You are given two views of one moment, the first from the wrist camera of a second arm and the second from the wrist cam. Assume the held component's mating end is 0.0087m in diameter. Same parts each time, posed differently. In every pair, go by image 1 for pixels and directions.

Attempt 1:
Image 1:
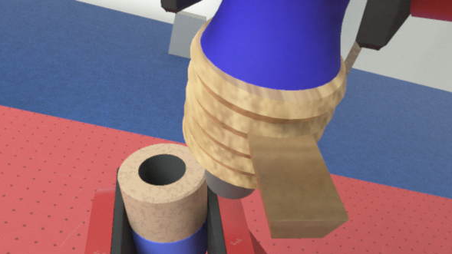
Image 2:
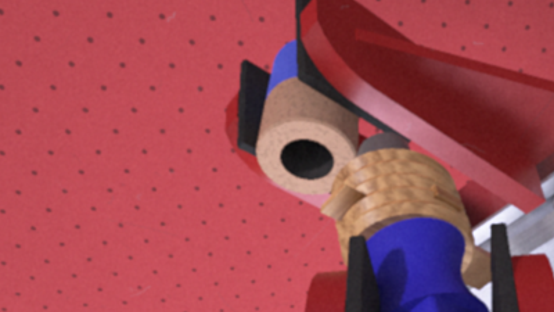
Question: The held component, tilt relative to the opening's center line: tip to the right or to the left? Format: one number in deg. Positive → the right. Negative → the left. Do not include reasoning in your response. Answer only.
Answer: -8
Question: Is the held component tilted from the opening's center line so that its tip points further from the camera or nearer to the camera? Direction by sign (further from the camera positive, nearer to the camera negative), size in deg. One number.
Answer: +7
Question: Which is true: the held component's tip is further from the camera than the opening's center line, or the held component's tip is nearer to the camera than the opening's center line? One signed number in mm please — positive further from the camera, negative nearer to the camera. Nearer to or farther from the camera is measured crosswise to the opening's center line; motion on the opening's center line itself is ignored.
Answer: -6

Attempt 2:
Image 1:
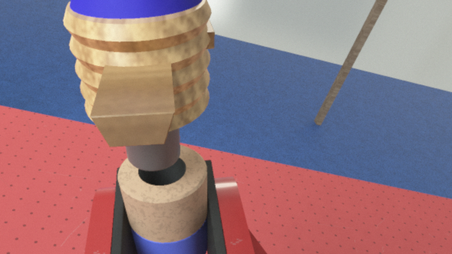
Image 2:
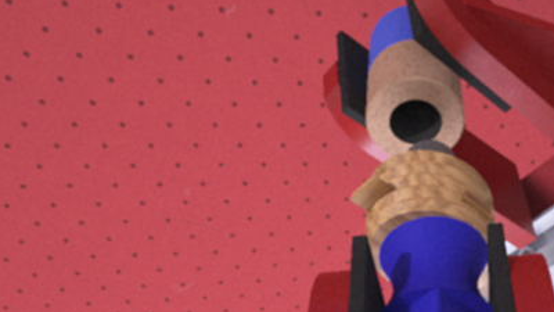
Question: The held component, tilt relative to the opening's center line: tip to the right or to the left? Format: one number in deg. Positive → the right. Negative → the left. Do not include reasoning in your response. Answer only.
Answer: -2
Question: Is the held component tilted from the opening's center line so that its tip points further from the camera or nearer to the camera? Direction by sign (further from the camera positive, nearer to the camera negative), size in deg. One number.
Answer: -2
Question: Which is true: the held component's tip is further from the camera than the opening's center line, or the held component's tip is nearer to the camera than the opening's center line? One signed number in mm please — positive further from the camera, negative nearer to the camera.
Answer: -4

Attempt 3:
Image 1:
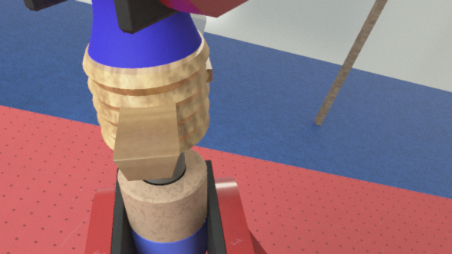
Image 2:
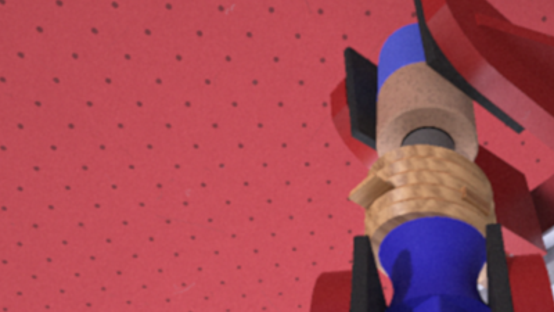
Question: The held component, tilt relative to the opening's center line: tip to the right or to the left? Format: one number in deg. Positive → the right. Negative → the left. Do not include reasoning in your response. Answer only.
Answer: 0
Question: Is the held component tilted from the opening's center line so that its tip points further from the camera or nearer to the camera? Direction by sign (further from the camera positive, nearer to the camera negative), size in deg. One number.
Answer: 0
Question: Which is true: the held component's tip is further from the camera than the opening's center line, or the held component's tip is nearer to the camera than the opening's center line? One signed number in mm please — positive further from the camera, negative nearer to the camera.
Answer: 0

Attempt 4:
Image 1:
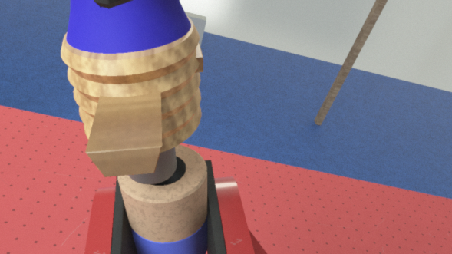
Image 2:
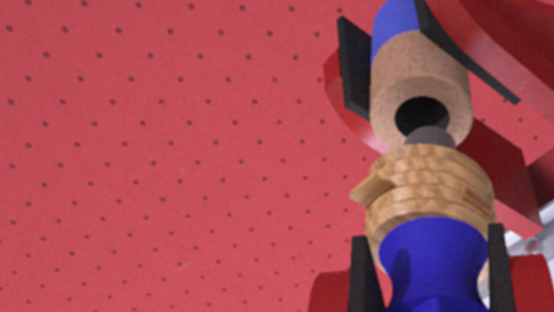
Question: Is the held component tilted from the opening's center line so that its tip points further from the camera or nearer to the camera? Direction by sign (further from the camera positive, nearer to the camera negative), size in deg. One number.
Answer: -1
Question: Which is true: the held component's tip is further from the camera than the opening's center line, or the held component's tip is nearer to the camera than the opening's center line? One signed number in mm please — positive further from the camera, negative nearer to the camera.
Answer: -3

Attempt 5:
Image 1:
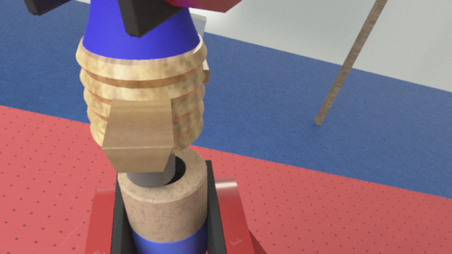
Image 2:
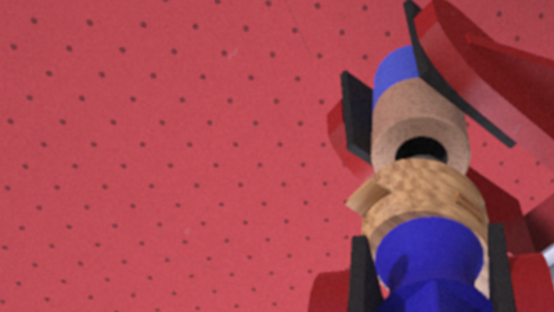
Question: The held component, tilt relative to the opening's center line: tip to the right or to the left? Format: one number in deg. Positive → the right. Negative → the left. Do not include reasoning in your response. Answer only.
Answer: -5
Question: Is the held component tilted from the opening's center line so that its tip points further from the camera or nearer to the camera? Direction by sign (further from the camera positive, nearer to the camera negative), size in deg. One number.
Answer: -3
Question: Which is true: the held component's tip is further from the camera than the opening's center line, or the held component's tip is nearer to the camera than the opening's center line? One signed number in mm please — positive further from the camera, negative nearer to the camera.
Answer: -2

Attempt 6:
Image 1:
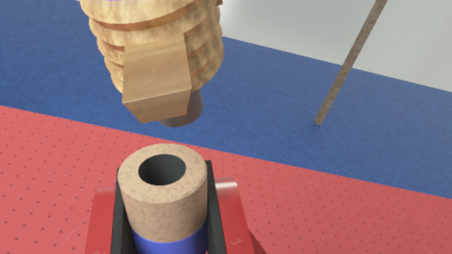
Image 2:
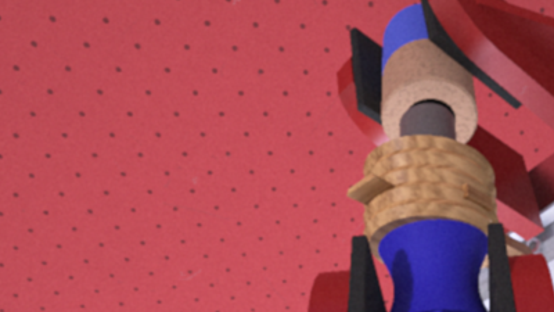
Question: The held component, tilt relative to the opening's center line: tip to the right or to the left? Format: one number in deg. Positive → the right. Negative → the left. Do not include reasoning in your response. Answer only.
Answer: +8
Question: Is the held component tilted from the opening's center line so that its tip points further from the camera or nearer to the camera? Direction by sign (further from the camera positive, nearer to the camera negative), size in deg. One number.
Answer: +8
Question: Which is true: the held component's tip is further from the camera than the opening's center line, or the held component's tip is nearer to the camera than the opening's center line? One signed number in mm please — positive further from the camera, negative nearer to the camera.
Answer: +5
